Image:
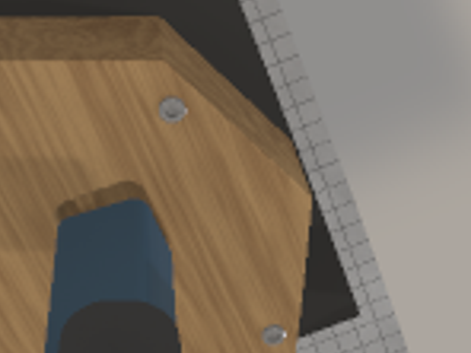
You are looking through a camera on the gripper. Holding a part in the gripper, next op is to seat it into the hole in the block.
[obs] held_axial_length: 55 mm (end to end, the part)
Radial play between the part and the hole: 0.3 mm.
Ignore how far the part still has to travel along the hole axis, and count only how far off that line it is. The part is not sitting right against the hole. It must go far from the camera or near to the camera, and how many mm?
Far from the camera, by 4.3 mm.

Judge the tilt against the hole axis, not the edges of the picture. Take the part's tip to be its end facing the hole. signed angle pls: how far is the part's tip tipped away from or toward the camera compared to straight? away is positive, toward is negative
-6.5°
